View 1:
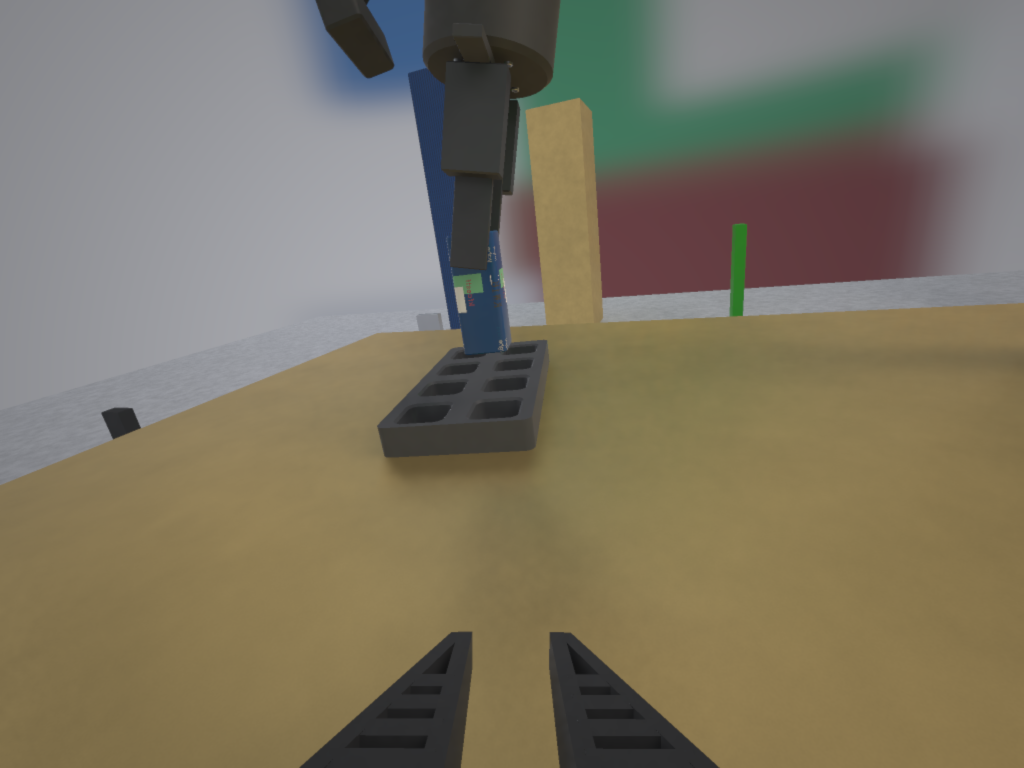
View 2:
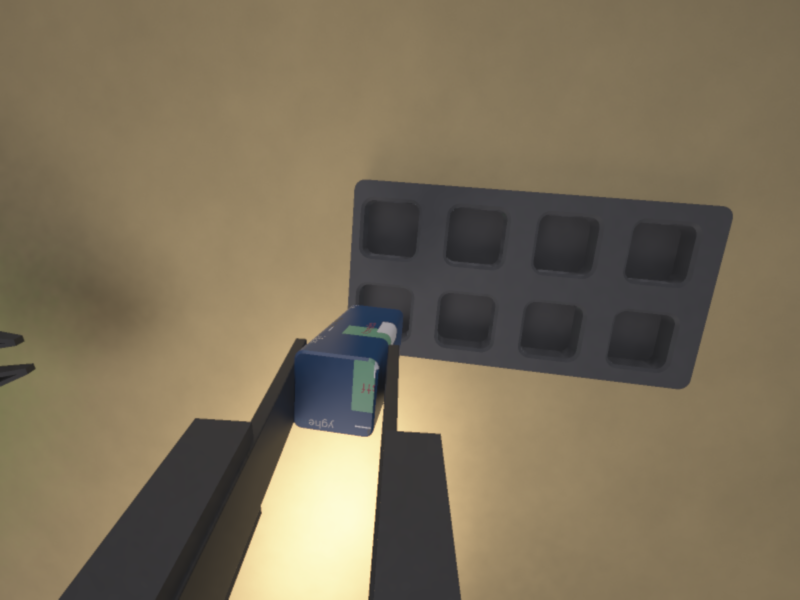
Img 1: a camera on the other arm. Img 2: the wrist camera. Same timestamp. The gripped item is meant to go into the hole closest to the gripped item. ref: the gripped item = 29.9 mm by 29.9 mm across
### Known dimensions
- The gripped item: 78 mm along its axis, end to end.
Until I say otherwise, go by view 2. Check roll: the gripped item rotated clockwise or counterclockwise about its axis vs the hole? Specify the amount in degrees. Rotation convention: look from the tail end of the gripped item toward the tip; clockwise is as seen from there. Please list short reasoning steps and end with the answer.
Across its tip, its midline runs from (350, 330) to (400, 336)
Matched to the hole, that would run from (350, 330) to (400, 336)
So it's rolled about 0°
=> 0°

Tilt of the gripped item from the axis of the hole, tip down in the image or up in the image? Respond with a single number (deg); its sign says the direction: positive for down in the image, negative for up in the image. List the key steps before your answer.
Tip at (374, 333)
50 mm back along its center line: (352, 366)
If it were straight, that would be at (353, 366)
The difference has a component of 0.0 px up in the image
At about 2.24 px/mm, that's 0.0 / 2.24 = 0.0 mm
Its tail end leans asin(0.0 / 50) = 0° that way
=> 0
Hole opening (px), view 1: (495, 407)
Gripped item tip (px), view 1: (489, 348)
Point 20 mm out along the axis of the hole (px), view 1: (491, 382)
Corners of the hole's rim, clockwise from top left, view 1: (476, 400), (521, 397), (516, 415), (466, 419)
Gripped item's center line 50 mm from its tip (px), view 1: (478, 276)
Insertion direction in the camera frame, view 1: [0.12, 0.94, 0.32]
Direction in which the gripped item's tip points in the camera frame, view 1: [0.12, 0.94, 0.32]
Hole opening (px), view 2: (383, 312)
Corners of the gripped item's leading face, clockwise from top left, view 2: (351, 305), (402, 311), (397, 360), (348, 354)
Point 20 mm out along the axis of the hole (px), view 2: (378, 320)
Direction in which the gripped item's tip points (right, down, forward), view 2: [0.12, -0.19, 0.97]
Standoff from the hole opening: 44.7 mm
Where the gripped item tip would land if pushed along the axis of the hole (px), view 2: (387, 314)
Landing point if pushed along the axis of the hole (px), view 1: (497, 406)
